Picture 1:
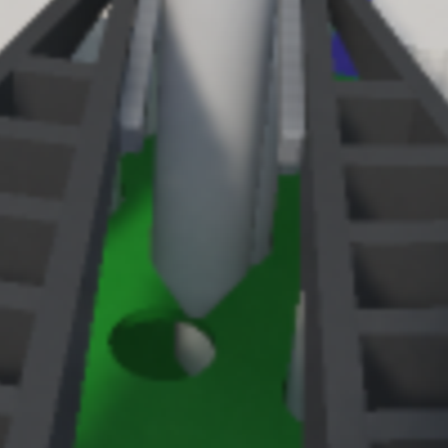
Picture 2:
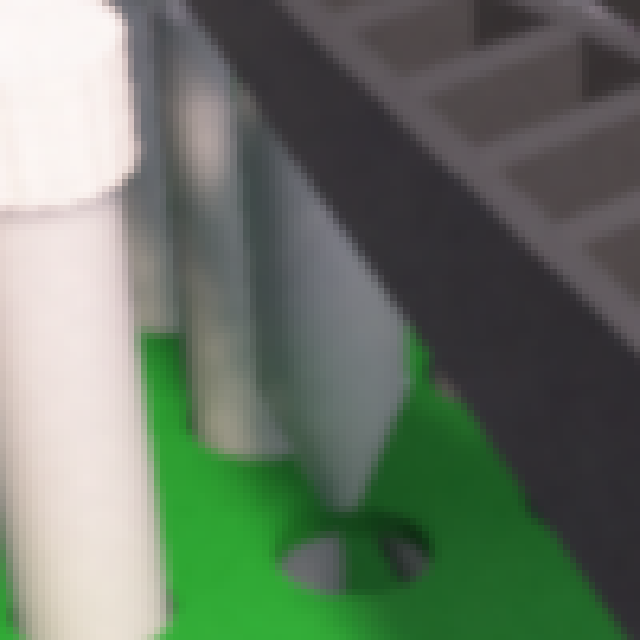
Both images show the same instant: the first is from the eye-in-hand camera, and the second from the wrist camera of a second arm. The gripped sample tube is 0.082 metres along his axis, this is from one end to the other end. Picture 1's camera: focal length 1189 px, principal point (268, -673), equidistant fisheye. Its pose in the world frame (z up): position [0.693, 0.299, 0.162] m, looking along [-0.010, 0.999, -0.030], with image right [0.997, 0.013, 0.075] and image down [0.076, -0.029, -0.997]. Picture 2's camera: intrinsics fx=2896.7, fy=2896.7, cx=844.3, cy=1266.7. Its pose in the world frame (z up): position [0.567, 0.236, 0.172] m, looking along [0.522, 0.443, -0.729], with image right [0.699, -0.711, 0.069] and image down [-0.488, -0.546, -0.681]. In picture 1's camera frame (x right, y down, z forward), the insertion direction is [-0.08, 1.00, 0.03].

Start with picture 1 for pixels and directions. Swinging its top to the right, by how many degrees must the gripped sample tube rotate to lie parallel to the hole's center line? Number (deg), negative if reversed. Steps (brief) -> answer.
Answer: Lower end at (196, 310)
30 mm back along its center line: (209, 145)
If it were straight, that would be at (209, 145)
The difference has a component of 0.0 px to the right
At about 9.12 px/mm, that's 0.0 / 9.12 = 0.0 mm
Its top leans asin(0.0 / 30) = 0° that way
Answer: 0

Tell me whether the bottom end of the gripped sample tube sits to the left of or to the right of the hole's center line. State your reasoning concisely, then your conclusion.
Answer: Lower end at (196, 310), hole at (162, 343)
Gap along the axis ≈ 0.1 mm
Pushed straight in, it lands at (196, 311)
Its miss has a component of 31.8 px to the right
Scale that way ≈ 8.35 px/mm
Offset = 31.8 / 8.35 = 3.8 mm
Answer: Right

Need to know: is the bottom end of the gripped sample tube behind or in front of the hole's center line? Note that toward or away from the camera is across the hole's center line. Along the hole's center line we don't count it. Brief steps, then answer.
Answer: Picture 1: lower end at (196, 310), hole at (162, 343)
Picture 2: lower end at (340, 500), hole at (353, 551)
Let g be the gap along the axis, d the offset away from picture 1's camera, and s the offset to the right in picture 1
s ≈ 3.8 mm
In picture 1 it looks 4.8 mm out along the axis: 0.63 g + 0.78 d - 0.01 s = 4.8
In picture 2 it looks -0.8 mm across the axis (right is positive): -0.62 d + 0.78 s = -0.8
Solving: g = 0.2 mm, d = 6.1 mm
Answer: Behind

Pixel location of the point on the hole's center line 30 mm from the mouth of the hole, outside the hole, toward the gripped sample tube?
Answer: (171, 178)

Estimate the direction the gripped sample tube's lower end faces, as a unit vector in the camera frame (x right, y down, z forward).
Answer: [-0.08, 1.00, 0.03]

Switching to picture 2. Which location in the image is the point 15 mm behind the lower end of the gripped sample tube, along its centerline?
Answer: (329, 333)

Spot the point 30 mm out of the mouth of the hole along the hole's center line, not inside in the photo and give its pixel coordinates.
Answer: (331, 196)

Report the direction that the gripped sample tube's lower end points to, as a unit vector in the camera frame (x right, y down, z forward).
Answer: [-0.07, 0.68, 0.73]

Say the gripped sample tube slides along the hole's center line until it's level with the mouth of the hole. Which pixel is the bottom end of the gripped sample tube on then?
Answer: (340, 502)
